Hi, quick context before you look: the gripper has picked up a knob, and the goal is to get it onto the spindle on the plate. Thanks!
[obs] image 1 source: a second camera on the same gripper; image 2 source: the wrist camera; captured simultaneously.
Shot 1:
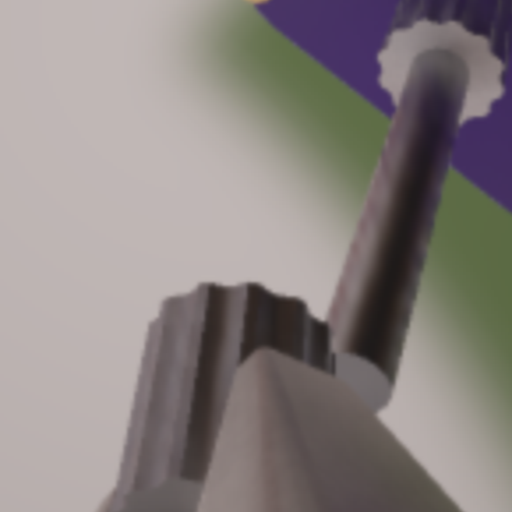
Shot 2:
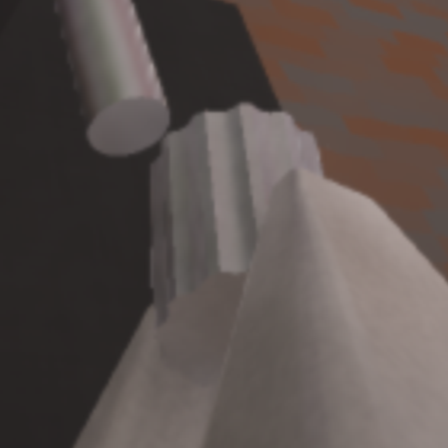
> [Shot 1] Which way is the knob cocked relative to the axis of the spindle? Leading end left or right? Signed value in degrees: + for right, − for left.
-13
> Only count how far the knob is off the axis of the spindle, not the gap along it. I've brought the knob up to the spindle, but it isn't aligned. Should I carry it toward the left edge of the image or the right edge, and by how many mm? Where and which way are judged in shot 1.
The right edge, 9.5 mm
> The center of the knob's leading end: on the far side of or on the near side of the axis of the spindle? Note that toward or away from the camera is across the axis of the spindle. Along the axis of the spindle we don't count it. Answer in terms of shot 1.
Near side
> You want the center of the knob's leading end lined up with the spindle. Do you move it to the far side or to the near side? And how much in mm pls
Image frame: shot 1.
3.8 mm to the far side
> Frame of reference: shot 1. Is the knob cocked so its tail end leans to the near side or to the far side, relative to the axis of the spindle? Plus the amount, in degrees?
3° to the far side
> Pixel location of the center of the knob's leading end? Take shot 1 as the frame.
[241, 341]
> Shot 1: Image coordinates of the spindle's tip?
[349, 384]
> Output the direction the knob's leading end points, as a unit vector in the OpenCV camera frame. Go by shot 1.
[0.12, -0.60, 0.79]
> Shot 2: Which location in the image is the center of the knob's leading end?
[235, 167]
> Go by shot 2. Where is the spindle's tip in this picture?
[129, 126]
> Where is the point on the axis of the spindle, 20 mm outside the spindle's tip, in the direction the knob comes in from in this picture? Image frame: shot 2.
[192, 338]
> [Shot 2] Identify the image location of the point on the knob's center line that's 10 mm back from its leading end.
[247, 261]
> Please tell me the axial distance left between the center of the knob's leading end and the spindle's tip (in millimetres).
3.2
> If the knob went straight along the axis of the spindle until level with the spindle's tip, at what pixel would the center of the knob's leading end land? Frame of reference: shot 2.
[224, 140]
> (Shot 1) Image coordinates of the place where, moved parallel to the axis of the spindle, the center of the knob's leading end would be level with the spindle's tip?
[253, 313]
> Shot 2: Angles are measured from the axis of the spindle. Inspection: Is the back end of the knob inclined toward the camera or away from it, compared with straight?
The back end is inclined 8° toward the camera.
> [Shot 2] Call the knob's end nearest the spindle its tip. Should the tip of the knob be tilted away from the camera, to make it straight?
No
